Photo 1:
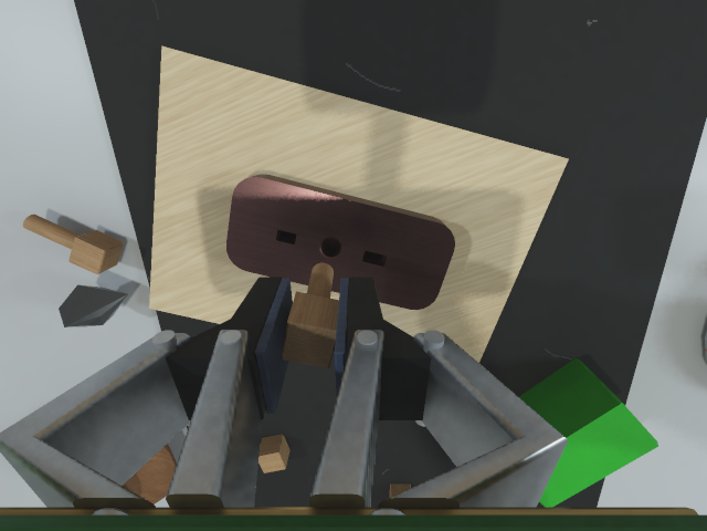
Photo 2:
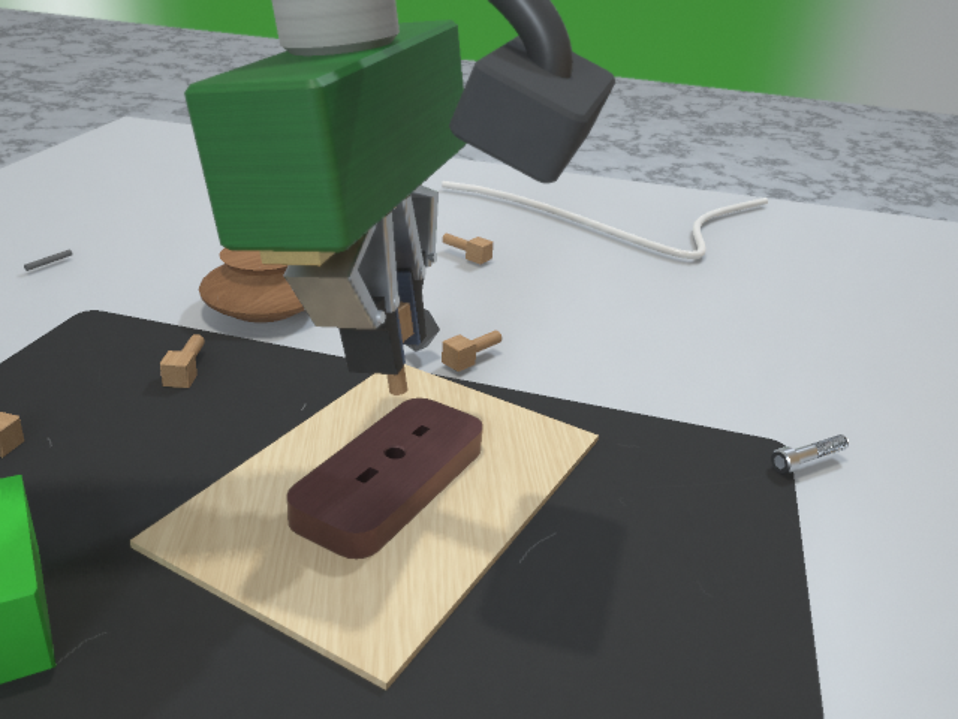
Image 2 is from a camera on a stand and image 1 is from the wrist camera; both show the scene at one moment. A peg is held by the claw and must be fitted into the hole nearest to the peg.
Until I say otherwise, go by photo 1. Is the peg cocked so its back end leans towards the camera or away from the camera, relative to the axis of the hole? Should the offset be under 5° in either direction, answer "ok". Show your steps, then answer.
Leading end at (322, 272)
30 mm back along its center line: (313, 325)
If it were straight, that would be at (311, 310)
The difference has a component of 14.4 px away from the camera
At about 3.09 px/mm, that's 14.4 / 3.09 = 4.7 mm
Its back end leans asin(4.7 / 30) = 9° that way, so its leading end points towards the camera
So: Away
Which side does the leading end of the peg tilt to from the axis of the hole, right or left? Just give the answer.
Left
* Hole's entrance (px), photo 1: (330, 248)
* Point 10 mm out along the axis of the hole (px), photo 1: (328, 255)
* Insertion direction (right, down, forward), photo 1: [0.01, -0.34, 0.94]
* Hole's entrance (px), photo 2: (395, 452)
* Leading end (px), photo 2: (398, 390)
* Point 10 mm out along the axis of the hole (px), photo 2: (395, 433)
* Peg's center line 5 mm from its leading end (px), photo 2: (397, 380)
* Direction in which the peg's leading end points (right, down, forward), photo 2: [0.09, 0.89, 0.46]
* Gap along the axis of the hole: 32.2 mm
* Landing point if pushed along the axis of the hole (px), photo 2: (396, 452)
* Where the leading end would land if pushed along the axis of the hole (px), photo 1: (330, 246)
